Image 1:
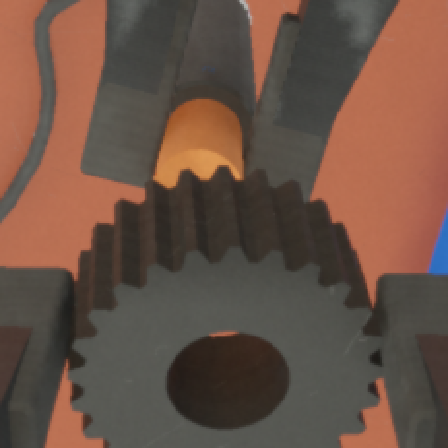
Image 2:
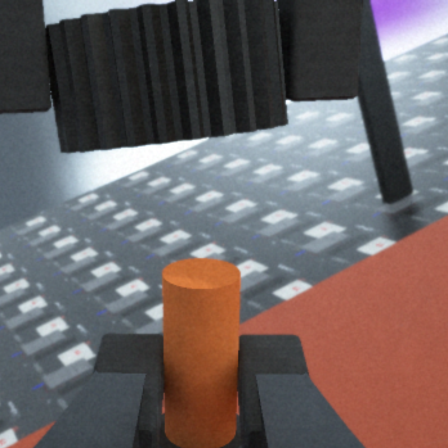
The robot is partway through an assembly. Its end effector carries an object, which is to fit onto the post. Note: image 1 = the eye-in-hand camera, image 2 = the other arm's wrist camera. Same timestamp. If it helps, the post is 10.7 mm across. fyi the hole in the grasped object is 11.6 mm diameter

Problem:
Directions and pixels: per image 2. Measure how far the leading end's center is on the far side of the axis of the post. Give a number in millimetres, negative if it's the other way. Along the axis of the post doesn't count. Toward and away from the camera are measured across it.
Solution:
4
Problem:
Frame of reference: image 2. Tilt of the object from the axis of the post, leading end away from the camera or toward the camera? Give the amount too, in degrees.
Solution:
toward, 11°
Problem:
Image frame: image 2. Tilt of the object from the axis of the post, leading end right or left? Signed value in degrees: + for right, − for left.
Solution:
7
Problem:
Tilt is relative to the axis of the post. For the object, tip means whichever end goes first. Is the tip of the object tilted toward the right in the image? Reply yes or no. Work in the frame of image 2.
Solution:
yes
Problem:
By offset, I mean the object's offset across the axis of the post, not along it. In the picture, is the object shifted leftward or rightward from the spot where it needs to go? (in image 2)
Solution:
It's shifted leftward.
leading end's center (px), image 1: [217, 291]
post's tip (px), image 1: [197, 194]
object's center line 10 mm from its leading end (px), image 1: [224, 350]
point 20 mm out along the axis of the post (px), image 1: [192, 255]
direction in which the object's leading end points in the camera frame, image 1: [-0.06, -0.54, 0.84]
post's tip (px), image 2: [201, 272]
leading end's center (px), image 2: [174, 137]
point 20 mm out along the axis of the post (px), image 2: [202, 124]
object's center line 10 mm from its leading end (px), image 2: [164, 57]
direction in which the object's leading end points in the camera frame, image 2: [0.12, 0.96, 0.26]
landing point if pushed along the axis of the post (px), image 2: [175, 261]
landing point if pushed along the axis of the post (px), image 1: [219, 234]
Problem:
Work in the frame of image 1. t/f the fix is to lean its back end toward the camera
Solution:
true
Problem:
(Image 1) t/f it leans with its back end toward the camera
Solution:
false
